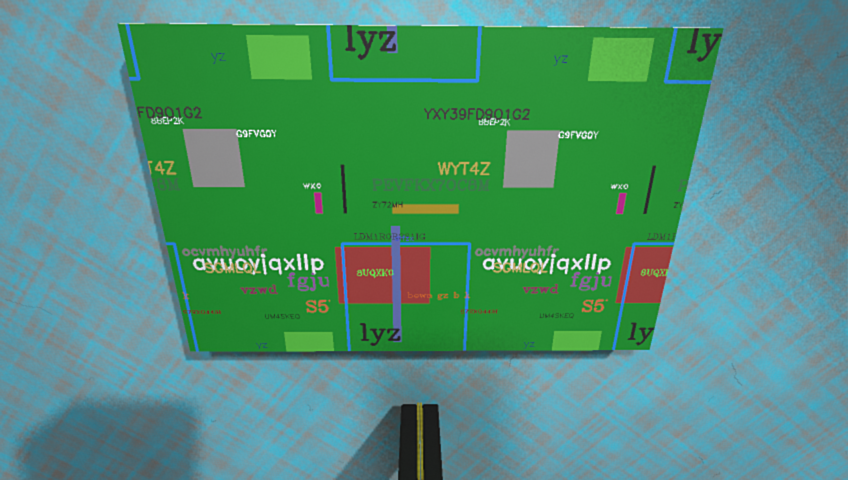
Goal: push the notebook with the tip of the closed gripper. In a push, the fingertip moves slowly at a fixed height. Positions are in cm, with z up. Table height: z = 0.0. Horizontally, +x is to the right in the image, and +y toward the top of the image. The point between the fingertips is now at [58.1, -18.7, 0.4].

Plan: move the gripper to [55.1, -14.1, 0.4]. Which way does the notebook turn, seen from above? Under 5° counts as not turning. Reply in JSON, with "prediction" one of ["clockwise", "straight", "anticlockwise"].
{"prediction": "clockwise"}

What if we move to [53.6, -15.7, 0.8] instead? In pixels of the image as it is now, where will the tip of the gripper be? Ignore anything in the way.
[262, 347]
